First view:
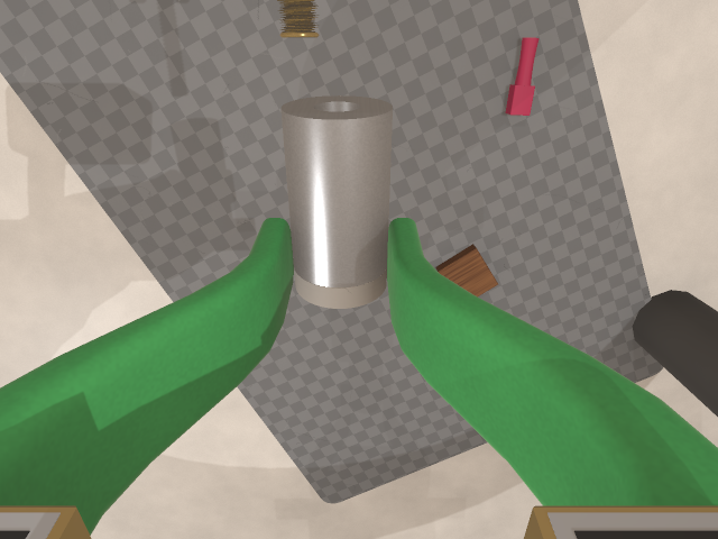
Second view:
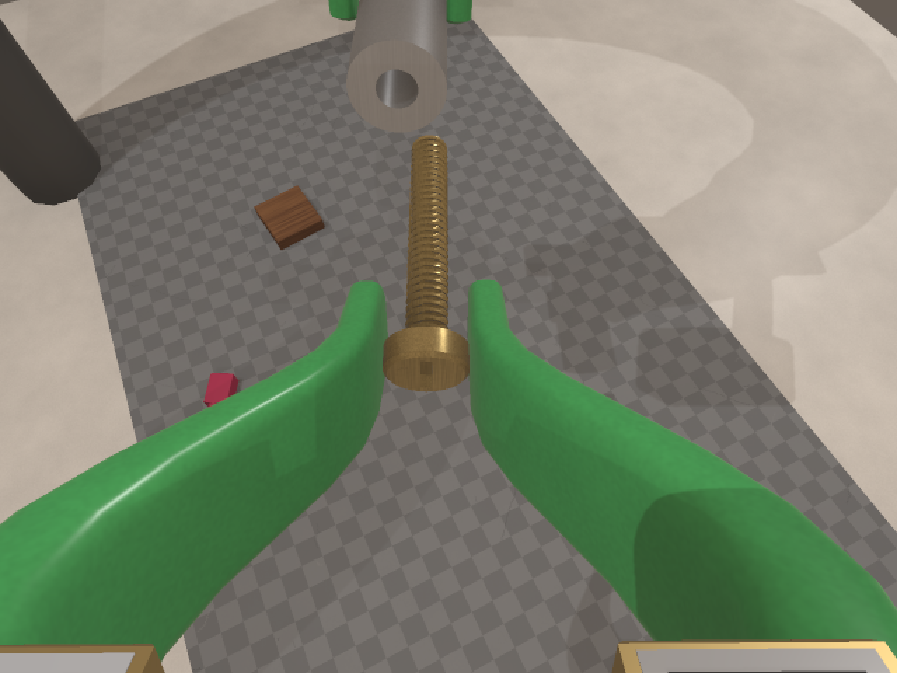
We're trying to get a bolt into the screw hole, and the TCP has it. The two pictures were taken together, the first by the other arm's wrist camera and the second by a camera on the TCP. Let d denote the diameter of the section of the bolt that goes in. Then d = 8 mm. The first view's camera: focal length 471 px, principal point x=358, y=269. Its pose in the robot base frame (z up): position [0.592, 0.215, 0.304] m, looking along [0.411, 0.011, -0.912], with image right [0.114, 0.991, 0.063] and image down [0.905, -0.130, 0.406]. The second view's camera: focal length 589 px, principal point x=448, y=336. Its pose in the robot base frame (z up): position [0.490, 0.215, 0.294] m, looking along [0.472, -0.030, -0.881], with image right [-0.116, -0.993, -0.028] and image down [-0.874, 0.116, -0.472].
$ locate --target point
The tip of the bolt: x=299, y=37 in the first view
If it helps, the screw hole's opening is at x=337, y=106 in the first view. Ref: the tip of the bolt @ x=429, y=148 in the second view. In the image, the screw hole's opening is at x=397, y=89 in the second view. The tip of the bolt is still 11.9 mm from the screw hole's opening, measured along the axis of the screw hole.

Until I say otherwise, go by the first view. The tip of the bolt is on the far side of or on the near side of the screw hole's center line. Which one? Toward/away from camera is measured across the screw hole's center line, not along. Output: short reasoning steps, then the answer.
The first view: tip at x=299, y=37, screw hole at x=337, y=106
The second view: tip at x=429, y=148, screw hole at x=397, y=89
Let g be the gap along the axis, d the offset away from the first view's camera, and s the offset to the right in the first view
s ≈ -6.9 mm
In the first view it looks 13.0 mm out along the axis: 0.98 g + 0.2 d + 0.01 s = 13.0
In the second view it looks 11.0 mm out along the axis: 0.54 g + 0.83 d + 0.15 s = 11.0
Solving: g = 12.0 mm, d = 6.7 mm
Final answer: far side

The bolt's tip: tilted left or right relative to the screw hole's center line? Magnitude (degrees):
0°

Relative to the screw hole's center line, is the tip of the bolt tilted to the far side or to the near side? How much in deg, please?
near side, 5°
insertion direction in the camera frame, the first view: [0.00, 0.86, 0.51]
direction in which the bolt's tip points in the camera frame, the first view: [0.00, 0.90, 0.43]
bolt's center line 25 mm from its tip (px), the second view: x=428, y=237
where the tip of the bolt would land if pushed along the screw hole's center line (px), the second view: x=430, y=115
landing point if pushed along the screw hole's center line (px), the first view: x=303, y=100

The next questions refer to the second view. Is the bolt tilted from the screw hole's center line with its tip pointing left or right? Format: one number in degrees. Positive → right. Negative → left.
0

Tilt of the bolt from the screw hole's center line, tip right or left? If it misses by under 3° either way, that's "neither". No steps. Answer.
neither

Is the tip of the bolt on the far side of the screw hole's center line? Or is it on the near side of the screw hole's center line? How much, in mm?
far side, 5.8 mm

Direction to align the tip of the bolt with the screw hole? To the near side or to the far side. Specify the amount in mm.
near side, 5.8 mm
